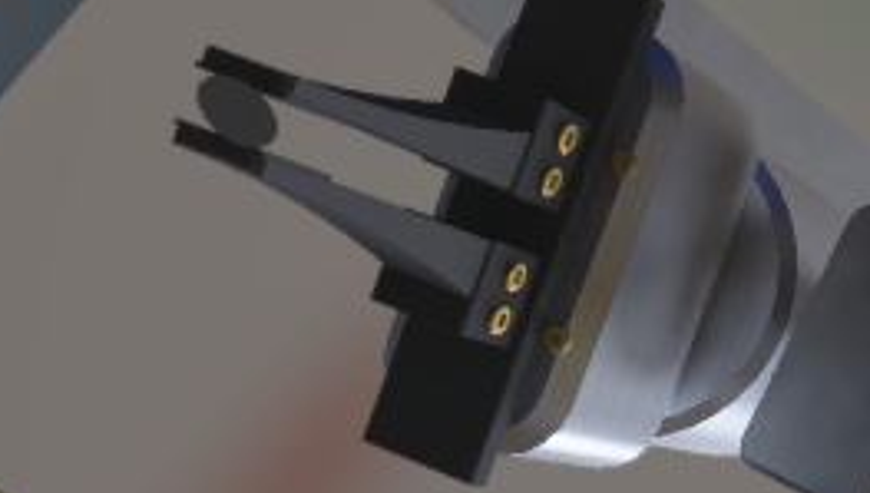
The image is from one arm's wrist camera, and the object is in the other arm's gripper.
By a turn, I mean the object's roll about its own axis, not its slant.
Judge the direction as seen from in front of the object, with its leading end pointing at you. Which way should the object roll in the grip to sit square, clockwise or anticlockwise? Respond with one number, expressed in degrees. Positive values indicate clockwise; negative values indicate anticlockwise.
-21
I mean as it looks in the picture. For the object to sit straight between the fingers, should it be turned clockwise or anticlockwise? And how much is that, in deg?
anticlockwise, 21°
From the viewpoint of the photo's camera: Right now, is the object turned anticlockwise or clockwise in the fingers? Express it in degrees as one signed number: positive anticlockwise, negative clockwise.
-21
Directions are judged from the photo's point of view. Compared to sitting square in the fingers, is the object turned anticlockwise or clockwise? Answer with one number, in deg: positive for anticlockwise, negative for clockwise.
-21
